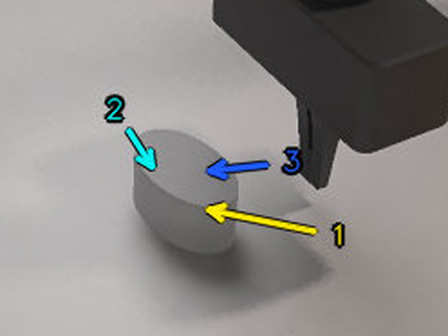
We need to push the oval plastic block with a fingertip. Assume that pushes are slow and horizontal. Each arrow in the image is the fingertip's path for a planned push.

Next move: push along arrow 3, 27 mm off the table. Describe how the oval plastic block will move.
It slides along with almost no turn.
